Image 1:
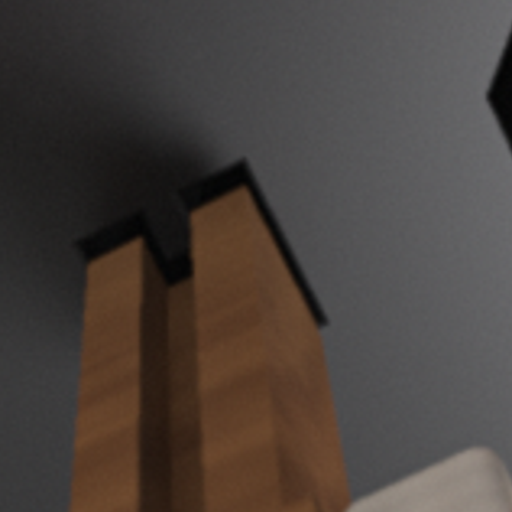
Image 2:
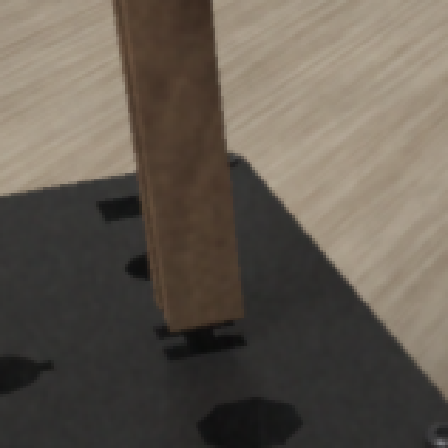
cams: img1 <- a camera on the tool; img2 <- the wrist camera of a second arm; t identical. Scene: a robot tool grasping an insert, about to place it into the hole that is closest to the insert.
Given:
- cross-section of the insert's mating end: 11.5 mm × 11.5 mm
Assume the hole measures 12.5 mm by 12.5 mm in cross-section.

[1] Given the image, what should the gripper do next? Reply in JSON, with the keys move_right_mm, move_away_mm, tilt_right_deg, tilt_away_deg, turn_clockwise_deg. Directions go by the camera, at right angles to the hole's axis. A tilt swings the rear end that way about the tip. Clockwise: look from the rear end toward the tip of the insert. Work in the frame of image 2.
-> {"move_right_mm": -0.3, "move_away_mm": 0.3, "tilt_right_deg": 0, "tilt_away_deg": 0, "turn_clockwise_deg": 0}

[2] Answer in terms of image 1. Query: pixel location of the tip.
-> (205, 298)

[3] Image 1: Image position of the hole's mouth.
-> (201, 283)

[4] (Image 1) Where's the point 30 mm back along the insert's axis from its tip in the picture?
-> (215, 469)

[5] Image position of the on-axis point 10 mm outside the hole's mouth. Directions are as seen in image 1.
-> (204, 333)

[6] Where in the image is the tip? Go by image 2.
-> (199, 312)

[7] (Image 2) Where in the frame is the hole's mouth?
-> (200, 335)

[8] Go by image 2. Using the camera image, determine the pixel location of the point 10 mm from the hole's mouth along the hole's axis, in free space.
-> (192, 277)

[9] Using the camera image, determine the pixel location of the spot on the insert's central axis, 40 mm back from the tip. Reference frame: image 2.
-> (167, 48)

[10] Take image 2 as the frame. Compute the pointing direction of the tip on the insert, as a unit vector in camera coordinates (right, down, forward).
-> [0.06, 0.80, 0.59]

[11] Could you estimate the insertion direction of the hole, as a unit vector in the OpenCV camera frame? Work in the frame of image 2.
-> [0.06, 0.80, 0.59]

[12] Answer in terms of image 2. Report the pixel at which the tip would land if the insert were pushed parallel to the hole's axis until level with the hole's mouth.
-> (202, 335)

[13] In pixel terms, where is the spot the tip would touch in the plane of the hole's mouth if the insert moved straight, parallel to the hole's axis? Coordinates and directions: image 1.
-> (204, 278)
